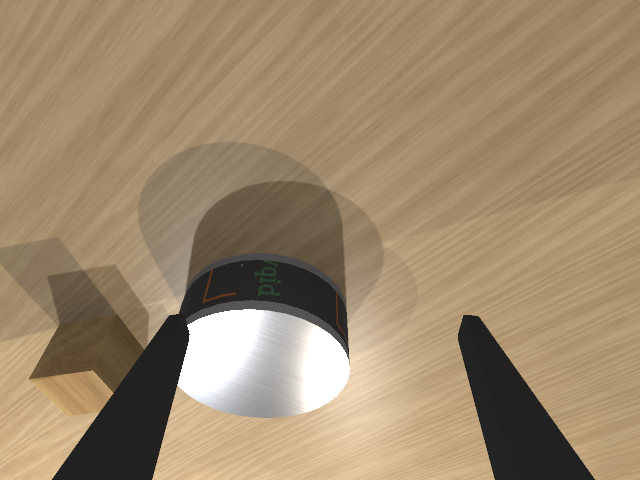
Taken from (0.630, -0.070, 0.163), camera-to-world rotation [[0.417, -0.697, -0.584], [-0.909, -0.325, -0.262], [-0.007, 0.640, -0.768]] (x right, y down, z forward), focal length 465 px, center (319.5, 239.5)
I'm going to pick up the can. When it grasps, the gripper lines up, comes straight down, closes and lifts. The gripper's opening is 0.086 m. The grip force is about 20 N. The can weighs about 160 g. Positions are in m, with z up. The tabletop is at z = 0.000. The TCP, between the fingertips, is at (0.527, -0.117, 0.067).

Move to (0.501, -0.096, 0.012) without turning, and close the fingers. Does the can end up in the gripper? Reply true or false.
false

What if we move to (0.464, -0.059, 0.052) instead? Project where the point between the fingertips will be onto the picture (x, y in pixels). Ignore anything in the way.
(117, 347)

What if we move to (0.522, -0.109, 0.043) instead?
(296, 272)

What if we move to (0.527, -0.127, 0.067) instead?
(351, 333)

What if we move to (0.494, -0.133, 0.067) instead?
(323, 389)
